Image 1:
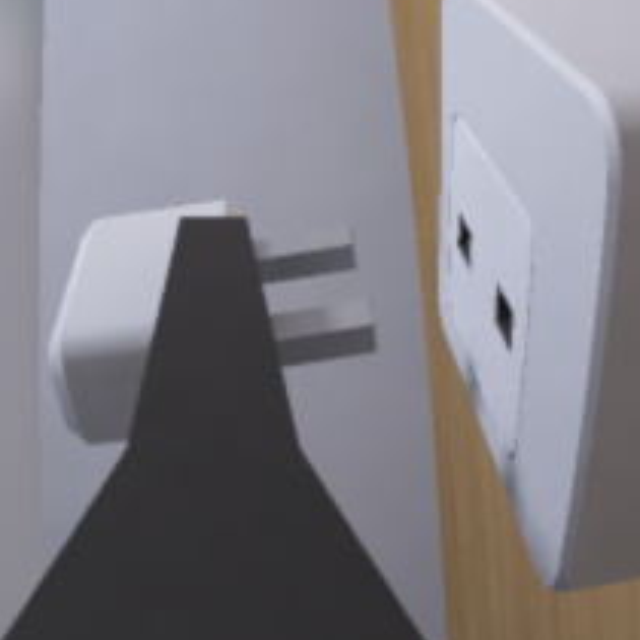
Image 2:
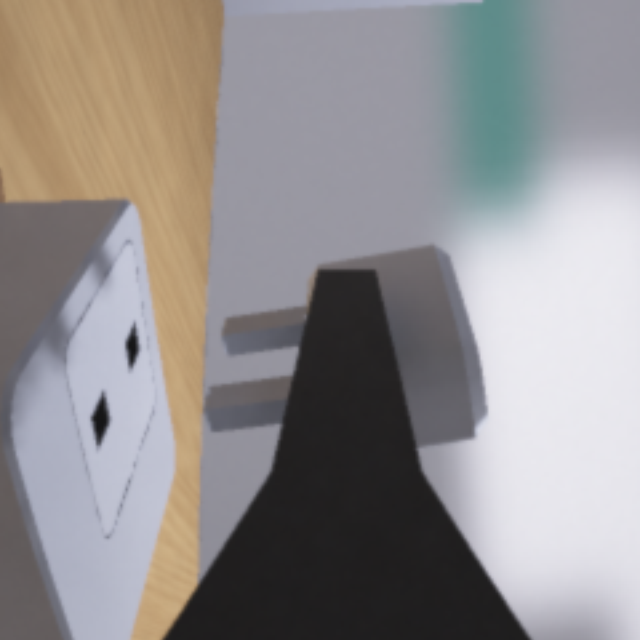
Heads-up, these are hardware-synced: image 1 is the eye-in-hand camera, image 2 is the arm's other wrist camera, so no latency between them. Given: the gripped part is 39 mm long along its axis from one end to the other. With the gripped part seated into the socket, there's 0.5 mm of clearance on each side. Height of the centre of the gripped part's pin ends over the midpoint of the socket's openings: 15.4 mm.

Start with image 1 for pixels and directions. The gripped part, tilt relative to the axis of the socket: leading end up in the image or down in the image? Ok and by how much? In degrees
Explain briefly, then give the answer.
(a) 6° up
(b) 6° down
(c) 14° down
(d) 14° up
Leading end at x=365, y=282
30 mm back along its center line: x=140, y=317
If it were straight, that would be at x=136, y=294
The difference has a component of 23.2 px down in the image
At about 7.49 px/mm, that's 23.2 / 7.49 = 3.1 mm
Its rear end leans asin(3.1 / 30) = 6° that way, so its leading end points up in the image
Final answer: a
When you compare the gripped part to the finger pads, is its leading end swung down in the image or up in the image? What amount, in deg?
10° up
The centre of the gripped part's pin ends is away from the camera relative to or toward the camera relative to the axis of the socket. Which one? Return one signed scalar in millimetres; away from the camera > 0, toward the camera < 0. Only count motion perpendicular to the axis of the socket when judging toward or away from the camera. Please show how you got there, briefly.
Image 1: leading end at x=365, y=282, socket at x=482, y=276
Image 2: leading end at x=216, y=370, socket at x=117, y=380
Let g be the gap along the axis, d the offset away from image 1's camera, and s the offset downward in image 1
s ≈ -0.6 mm
In image 1 it looks 15.4 mm out along the axis: 0.97 g + 0.23 d = 15.4
In image 2 it looks -1.5 mm across the axis (down is positive): -0.86 d - 0.5 s = -1.5
Solving: g = 15.4 mm, d = 2.1 mm
Final answer: 2.1
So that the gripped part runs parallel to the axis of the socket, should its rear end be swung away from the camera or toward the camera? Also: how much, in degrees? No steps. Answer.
4° toward
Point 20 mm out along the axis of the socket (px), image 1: x=331, y=288
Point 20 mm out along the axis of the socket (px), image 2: x=245, y=379
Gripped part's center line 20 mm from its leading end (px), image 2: x=345, y=351
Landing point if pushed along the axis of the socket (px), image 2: x=120, y=371
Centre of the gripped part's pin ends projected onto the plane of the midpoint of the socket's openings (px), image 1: x=479, y=272
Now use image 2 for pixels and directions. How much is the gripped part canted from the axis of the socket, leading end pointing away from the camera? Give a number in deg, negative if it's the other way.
3
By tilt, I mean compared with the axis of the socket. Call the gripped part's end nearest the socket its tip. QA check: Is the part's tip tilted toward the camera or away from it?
The tip is tilted 3° away from the camera.
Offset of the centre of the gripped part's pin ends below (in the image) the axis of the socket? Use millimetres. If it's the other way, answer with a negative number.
-1.4
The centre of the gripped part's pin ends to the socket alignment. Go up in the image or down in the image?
Down
